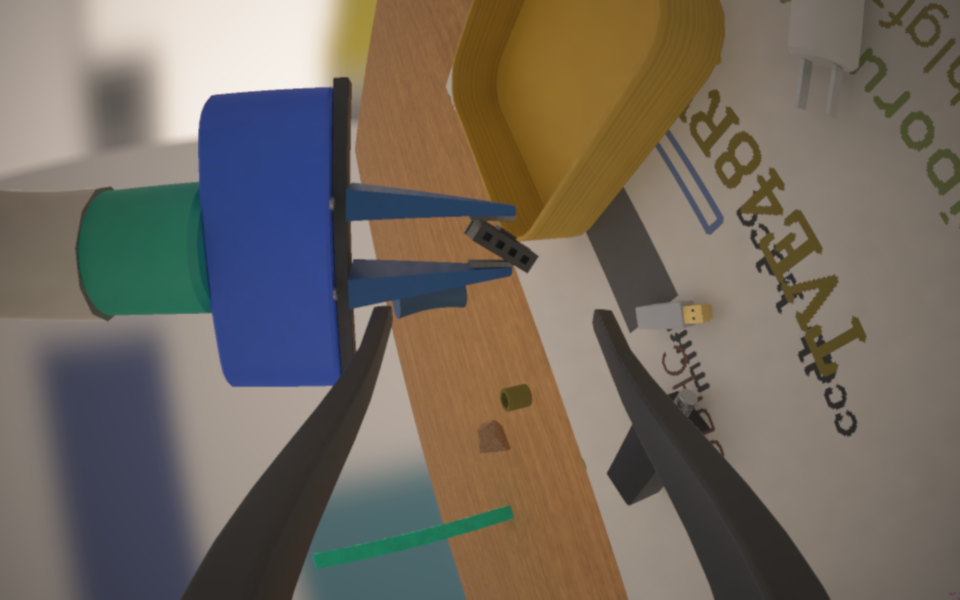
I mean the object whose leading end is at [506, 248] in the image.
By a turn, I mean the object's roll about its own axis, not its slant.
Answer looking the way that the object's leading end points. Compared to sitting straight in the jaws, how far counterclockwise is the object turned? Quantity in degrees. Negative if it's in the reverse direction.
30.3
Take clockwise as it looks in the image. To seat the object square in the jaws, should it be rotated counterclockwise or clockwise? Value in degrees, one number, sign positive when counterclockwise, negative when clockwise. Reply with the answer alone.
30.3
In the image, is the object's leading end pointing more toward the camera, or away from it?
toward
